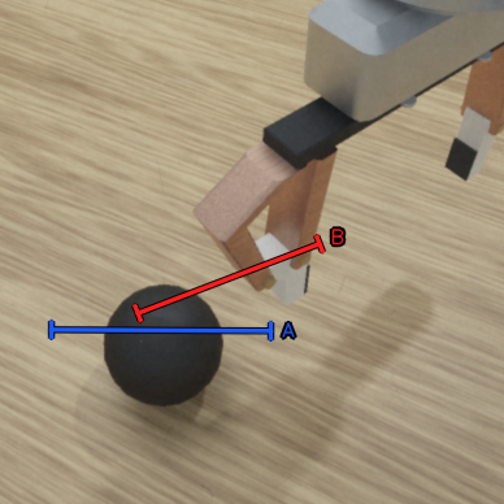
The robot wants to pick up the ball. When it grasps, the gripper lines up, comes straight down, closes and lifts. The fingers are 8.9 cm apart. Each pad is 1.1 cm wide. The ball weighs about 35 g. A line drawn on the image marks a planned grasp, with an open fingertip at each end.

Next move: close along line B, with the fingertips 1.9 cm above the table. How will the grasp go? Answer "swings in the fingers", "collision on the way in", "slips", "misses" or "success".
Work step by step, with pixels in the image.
Open fingertips: (137, 313) and (319, 243)
Way in: a finger hits the ball at (134, 295).
Answer: collision on the way in
